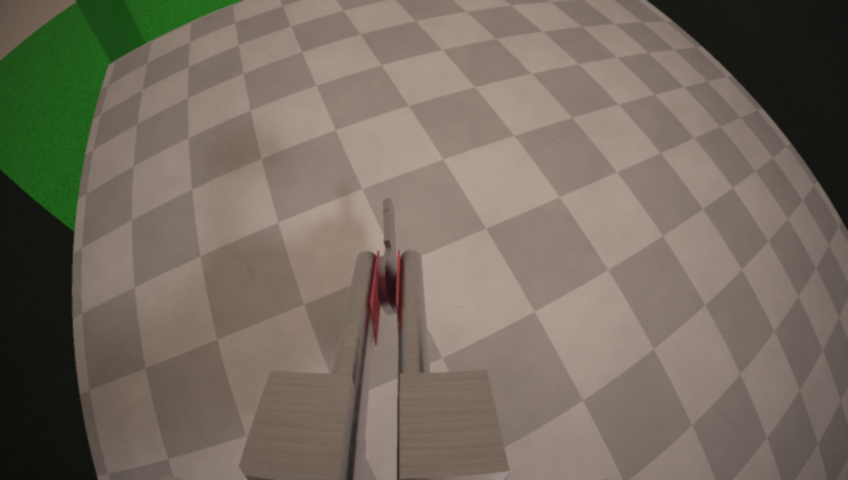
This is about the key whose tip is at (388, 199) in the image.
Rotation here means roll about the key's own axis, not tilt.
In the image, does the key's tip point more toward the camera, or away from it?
Away

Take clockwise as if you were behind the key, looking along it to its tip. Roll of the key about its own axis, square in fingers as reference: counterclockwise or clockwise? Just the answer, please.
Counterclockwise
